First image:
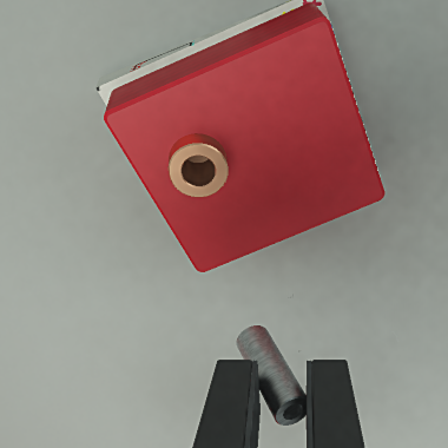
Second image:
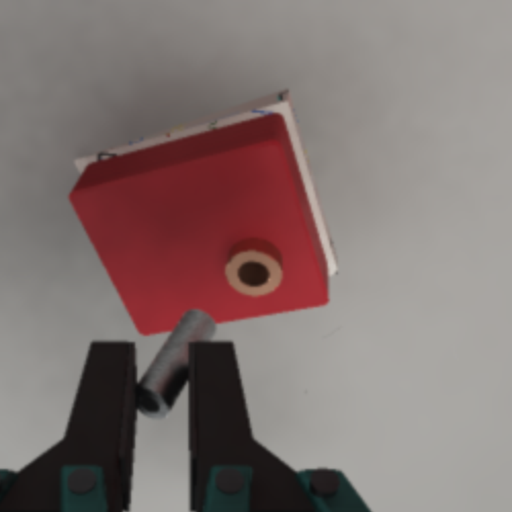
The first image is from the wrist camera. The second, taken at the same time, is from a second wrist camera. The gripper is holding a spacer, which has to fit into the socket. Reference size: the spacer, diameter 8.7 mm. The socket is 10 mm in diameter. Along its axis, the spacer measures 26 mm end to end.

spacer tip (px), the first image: [252, 339]
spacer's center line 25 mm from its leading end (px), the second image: [151, 400]
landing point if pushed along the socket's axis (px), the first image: [238, 235]

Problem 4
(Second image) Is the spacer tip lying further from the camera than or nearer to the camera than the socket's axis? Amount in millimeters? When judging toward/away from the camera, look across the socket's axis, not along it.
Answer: nearer, 22.3 mm

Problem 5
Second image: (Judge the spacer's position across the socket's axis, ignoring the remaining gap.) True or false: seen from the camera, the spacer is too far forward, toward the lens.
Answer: True
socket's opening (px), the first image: [198, 171]

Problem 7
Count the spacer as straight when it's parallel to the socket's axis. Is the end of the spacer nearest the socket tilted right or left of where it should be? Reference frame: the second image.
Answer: right

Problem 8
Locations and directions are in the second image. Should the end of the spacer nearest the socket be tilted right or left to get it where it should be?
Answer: left

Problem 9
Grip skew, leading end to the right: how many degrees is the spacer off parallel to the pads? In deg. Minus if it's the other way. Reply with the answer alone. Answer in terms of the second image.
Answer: 24
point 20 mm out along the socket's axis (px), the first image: [199, 203]
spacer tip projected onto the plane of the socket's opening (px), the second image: [223, 209]
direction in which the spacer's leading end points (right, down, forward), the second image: [0.40, -0.53, 0.74]
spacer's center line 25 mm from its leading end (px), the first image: [291, 408]

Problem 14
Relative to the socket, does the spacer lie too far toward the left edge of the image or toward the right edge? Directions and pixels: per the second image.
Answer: It lies too far toward the left edge.

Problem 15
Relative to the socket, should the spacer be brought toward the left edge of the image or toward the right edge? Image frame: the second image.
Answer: It should be brought toward the right edge.
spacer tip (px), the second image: [199, 324]
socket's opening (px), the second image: [253, 274]
